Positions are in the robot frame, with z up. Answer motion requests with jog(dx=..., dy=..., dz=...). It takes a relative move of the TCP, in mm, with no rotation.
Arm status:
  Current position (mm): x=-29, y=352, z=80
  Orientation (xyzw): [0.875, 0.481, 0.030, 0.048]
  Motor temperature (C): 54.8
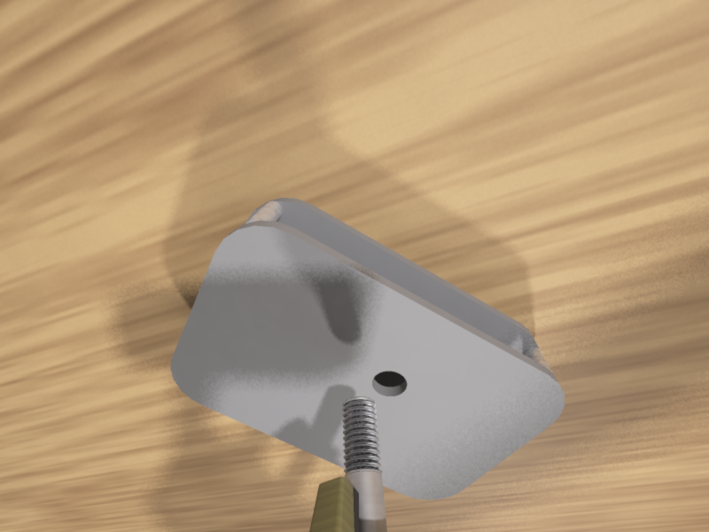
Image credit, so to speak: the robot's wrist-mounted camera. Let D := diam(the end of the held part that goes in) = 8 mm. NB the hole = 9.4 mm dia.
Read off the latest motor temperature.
54.8 C
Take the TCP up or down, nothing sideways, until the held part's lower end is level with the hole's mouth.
jog(dx=0, dy=0, dz=-11)
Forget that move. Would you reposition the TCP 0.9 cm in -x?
jog(dx=-9, dy=0, dz=0)
